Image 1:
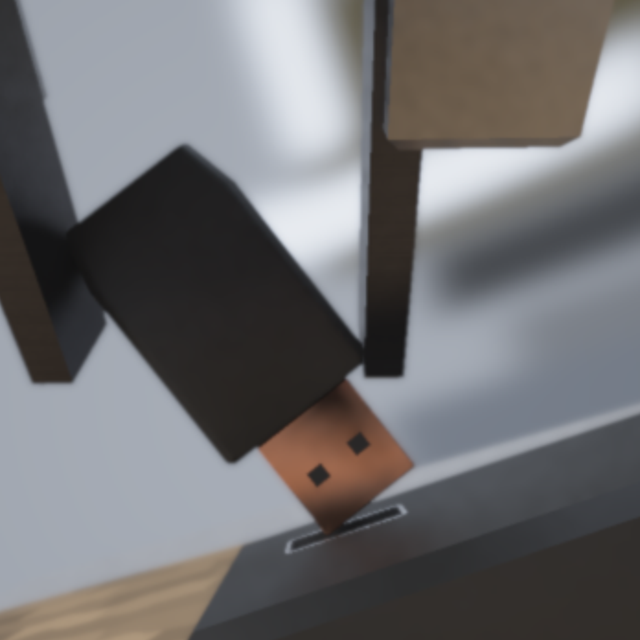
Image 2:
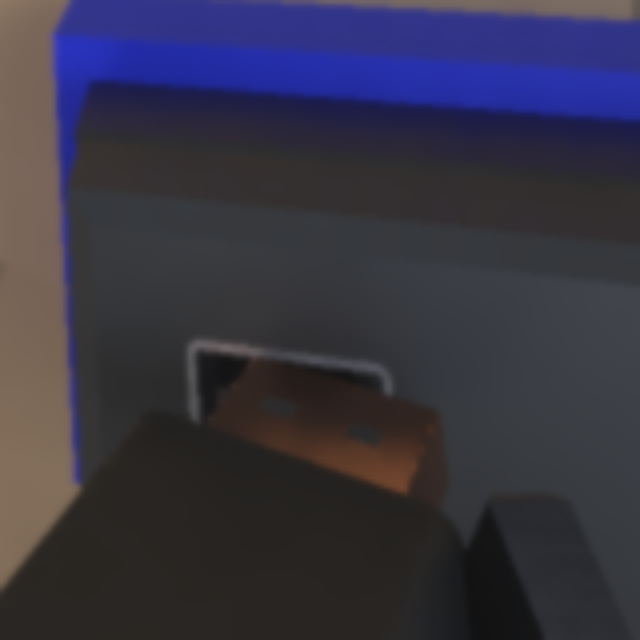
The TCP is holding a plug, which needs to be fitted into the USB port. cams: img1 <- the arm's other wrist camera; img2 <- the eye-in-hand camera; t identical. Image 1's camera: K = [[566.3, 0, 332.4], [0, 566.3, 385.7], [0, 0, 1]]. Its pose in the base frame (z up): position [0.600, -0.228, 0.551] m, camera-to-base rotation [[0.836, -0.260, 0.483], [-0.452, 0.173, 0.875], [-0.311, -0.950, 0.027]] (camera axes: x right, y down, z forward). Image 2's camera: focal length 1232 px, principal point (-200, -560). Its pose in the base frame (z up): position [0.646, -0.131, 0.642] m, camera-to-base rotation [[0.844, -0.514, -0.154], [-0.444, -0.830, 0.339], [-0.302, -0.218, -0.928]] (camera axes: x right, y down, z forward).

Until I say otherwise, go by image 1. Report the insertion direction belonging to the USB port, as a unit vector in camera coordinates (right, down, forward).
[0.31, 0.95, -0.03]
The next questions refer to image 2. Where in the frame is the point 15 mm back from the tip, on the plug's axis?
(279, 544)
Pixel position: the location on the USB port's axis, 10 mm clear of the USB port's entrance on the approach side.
(300, 481)
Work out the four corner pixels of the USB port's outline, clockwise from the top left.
(193, 347), (382, 372), (391, 455), (199, 426)
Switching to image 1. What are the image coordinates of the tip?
(370, 497)
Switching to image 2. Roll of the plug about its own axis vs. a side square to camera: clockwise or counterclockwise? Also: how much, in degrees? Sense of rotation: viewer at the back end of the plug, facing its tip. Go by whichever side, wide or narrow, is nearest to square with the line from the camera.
30° counterclockwise
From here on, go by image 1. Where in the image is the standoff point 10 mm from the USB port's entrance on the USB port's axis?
(316, 439)
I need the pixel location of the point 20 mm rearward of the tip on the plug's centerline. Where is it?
(255, 352)
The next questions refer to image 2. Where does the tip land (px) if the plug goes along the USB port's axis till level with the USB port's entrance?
(344, 400)
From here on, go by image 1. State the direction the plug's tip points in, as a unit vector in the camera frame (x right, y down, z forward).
[0.62, 0.79, 0.03]
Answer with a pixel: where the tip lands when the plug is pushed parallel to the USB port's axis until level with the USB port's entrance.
(376, 517)
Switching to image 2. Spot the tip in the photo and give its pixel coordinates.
(347, 416)
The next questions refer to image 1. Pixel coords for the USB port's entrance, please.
(345, 528)
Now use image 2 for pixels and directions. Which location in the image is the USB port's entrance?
(289, 400)
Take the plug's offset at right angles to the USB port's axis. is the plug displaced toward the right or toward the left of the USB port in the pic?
toward the right
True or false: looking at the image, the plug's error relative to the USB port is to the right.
True
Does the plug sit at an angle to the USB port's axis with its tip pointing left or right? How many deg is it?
20° right
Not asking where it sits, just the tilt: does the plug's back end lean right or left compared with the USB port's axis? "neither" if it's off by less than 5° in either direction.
Left
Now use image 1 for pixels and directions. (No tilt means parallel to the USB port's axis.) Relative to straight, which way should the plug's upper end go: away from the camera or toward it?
Its upper end should go away from the camera.
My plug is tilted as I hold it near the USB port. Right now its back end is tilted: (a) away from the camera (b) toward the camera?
b
